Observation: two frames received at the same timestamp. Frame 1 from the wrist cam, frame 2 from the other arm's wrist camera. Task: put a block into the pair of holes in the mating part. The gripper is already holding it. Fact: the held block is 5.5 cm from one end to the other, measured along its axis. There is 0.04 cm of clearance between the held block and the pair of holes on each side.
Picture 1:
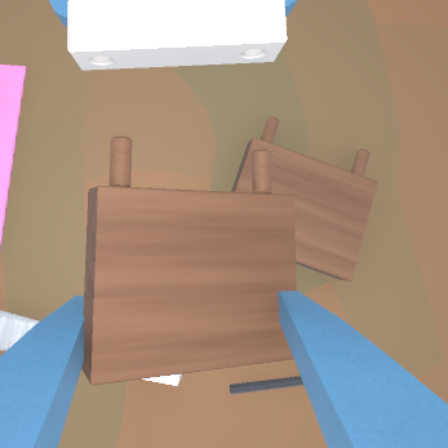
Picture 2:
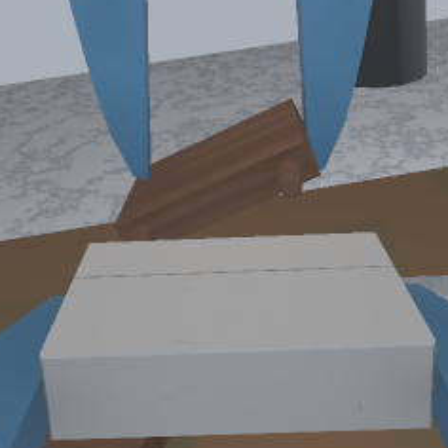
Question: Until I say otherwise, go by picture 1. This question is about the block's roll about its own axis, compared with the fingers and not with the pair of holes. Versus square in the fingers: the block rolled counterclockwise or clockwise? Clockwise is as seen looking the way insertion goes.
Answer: Clockwise
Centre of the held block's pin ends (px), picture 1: (196, 144)
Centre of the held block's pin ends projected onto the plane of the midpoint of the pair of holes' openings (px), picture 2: (211, 274)
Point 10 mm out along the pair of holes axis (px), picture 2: (231, 247)
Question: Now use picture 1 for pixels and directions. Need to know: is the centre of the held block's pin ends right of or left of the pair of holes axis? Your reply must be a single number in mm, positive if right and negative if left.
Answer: 4.3
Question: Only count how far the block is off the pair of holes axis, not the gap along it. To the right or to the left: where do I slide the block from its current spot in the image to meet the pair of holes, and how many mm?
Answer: To the left, 4.3 mm
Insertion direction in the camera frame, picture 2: [-0.01, 0.25, -0.97]
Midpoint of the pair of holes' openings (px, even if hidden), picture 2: (232, 270)
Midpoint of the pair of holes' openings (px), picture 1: (176, 57)
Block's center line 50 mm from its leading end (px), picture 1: (195, 342)
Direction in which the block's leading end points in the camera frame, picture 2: [-0.05, 0.27, -0.96]
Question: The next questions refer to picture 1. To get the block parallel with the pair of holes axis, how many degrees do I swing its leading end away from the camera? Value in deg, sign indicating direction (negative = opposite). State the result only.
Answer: -1
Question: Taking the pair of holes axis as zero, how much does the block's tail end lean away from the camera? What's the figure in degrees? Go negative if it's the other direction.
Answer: -1
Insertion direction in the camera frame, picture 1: [-0.03, -0.99, 0.12]
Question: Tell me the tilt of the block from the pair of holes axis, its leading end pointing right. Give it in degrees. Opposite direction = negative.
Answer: 3
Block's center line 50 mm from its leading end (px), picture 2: (221, 153)
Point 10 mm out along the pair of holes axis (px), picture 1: (178, 93)
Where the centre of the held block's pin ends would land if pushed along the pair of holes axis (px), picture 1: (192, 57)
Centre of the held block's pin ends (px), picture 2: (212, 223)
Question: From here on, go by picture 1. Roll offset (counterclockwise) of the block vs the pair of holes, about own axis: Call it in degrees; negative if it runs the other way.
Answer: -24
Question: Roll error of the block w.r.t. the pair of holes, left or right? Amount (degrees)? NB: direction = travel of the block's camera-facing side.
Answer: Right, 24°
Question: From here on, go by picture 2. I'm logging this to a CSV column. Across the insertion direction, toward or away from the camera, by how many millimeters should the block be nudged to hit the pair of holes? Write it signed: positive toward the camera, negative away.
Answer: 0.8
